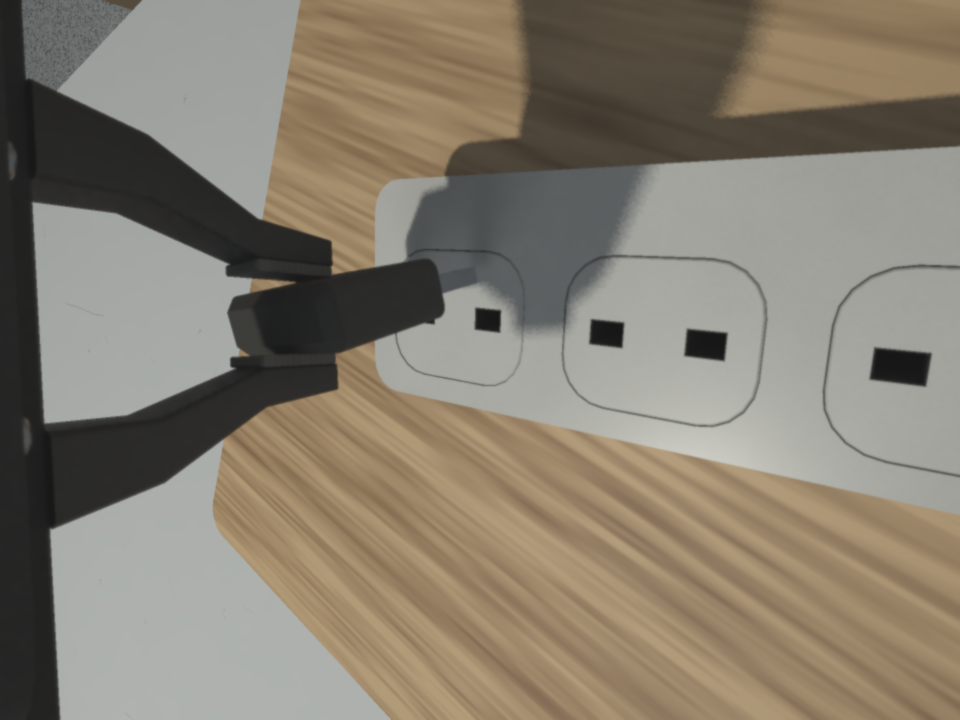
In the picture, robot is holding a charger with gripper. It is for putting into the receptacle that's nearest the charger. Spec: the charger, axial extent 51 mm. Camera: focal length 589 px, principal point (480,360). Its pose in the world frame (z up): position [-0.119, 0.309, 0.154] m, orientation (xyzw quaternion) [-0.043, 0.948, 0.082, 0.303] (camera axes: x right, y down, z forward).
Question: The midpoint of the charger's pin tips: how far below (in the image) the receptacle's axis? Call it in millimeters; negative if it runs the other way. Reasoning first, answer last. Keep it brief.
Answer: Tip at (436,280), receptacle at (454,316)
Gap along the axis ≈ 4.0 mm
Pushed straight in, it lands at (445,280)
Its miss has a component of 36.7 px toward the top of the picture
Scale that way ≈ 3.71 px/mm
Offset = 36.7 / 3.71 = 9.9 mm
Answer: -9.9

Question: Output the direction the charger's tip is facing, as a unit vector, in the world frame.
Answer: [-0.02, -0.16, -0.99]

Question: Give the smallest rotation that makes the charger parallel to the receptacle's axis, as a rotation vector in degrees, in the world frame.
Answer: [9, -1, 0]

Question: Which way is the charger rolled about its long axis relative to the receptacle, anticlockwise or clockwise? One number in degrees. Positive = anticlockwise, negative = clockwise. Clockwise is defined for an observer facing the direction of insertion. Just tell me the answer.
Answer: +9

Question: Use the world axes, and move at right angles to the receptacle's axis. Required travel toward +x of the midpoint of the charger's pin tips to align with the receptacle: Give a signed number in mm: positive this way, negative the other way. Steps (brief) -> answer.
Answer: Move toward the bottom of the picture ≈ 9.9 mm, along [-0.13, 0.99, 0.00]
Move away from the viewer ≈ -2.1 mm, along [0.99, 0.13, 0.00]
x: 9.9 × -0.13 + -2.1 × 0.99 = -3.4 mm
Answer: -3.4

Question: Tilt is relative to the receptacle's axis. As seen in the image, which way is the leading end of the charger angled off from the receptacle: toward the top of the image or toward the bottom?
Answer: top

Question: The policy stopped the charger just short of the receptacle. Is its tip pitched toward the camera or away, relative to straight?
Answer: Its tip is pitched toward the camera.

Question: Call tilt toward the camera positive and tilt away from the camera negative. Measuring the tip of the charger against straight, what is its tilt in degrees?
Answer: +2°

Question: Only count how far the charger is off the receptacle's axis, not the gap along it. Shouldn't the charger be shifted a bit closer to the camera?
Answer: Yes

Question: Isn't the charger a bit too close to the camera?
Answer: No
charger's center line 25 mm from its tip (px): (366,299)
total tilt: 9 degrees
